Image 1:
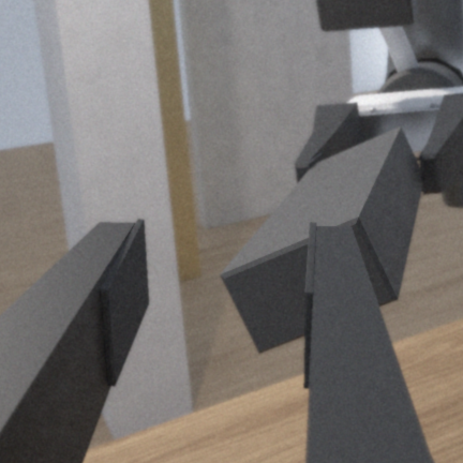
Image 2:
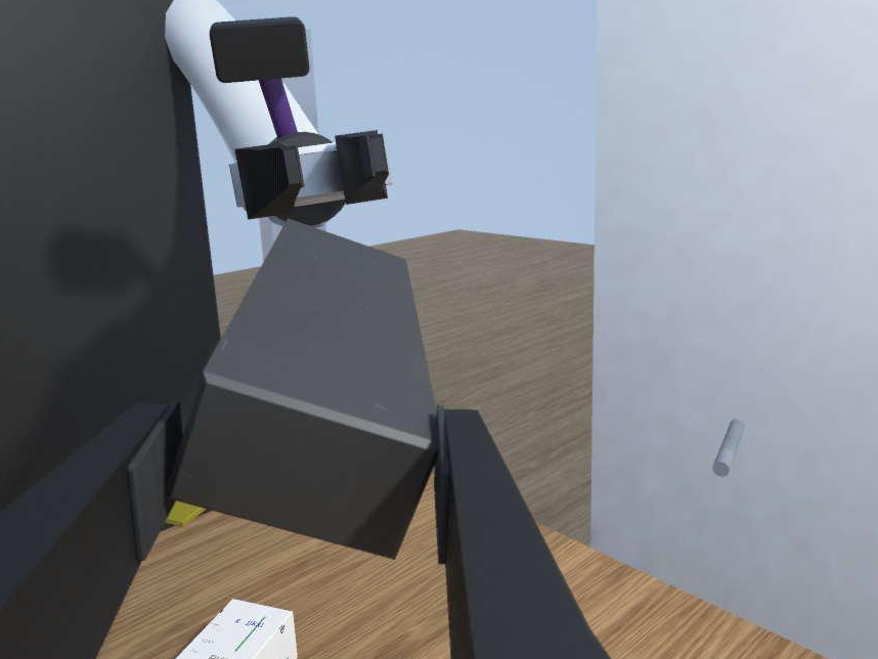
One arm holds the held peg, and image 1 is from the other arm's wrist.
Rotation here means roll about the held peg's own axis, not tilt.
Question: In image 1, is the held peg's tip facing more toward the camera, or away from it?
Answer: Toward
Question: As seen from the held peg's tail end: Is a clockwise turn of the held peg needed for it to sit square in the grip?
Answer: No
